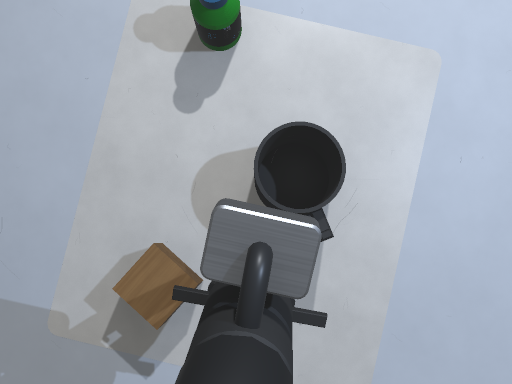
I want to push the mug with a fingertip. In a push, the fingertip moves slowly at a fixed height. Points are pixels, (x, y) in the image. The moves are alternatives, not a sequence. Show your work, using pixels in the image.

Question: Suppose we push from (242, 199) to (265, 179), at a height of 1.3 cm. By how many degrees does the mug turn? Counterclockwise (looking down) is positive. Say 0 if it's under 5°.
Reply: Center of mass: (298, 180)
Looking along the push, its line passes 2.4 cm left of the center of mass.
Pushing on the left turns it clockwise.
Answer: -14

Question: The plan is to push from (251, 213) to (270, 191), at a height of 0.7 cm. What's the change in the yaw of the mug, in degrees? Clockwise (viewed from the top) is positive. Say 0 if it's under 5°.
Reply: Center of mass: (298, 180)
Looking along the push, its line passes 1.4 cm left of the center of mass.
Pushing on the left turns it clockwise.
Answer: 9

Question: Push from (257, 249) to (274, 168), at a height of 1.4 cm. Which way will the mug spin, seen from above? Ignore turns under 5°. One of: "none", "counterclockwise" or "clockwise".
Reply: Center of mass: (298, 180)
Looking along the push, its line passes 2.5 cm left of the center of mass.
Pushing on the left turns it clockwise.
Answer: clockwise
